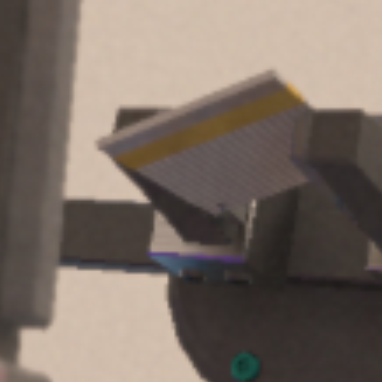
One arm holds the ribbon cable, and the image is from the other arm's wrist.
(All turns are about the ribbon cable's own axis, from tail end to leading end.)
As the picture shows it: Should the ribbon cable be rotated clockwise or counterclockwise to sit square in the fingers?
Clockwise
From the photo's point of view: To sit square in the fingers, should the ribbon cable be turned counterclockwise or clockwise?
Clockwise
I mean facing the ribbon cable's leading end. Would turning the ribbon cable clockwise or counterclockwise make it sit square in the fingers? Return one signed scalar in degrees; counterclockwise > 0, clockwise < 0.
-22
